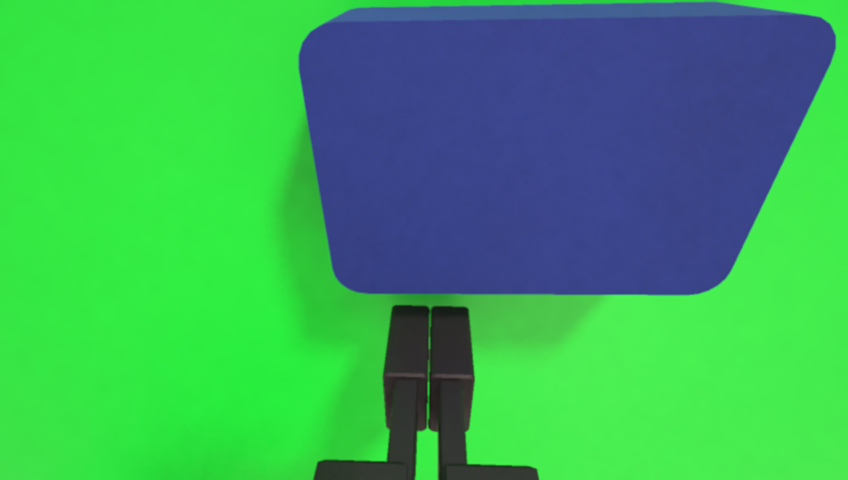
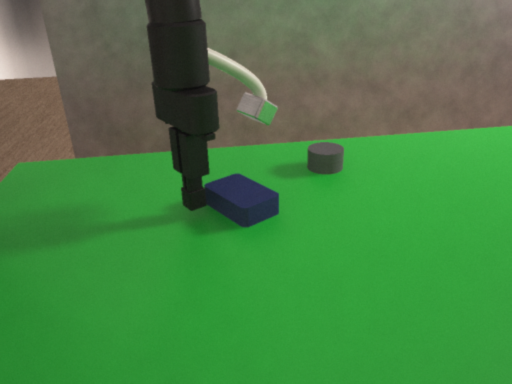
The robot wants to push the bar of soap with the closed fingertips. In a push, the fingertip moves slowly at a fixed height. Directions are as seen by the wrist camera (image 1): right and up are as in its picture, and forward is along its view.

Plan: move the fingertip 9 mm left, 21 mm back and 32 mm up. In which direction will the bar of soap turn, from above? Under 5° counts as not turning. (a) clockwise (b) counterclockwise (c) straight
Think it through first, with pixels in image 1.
The push goes from [429, 333] to [389, 204].
In image 1, it goes mostly up.
The center of mass is at [530, 157].
The push's line passes left of the center of mass.
Pushing up, left of the center of mass, turns it clockwise.
Answer: a

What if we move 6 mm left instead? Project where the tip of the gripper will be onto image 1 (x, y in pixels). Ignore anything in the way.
[405, 333]
